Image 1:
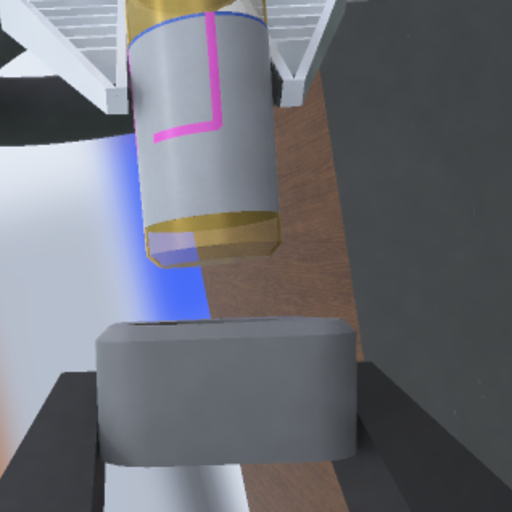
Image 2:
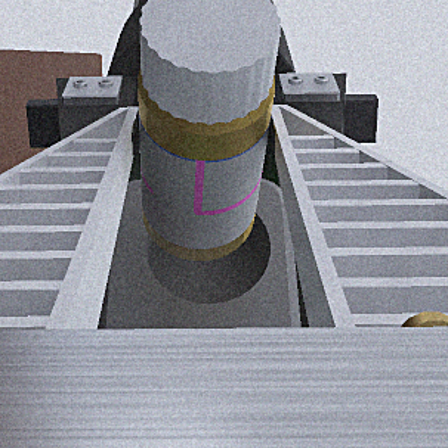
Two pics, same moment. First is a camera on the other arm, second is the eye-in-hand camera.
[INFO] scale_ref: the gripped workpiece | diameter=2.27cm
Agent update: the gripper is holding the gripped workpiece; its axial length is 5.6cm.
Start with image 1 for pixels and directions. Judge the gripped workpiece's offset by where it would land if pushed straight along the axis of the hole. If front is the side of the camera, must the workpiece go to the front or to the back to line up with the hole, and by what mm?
To the back, 1.0 mm.

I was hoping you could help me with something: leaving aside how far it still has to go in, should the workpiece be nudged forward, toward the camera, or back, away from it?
back

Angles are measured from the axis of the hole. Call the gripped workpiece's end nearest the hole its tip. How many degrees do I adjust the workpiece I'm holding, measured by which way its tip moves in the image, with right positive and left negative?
-3°

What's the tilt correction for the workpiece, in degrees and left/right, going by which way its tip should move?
3° left

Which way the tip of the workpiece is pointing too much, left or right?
It points too much to the right.

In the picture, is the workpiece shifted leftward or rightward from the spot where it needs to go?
It's shifted rightward.

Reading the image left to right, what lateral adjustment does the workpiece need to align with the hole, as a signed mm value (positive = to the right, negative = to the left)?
-2.0 mm
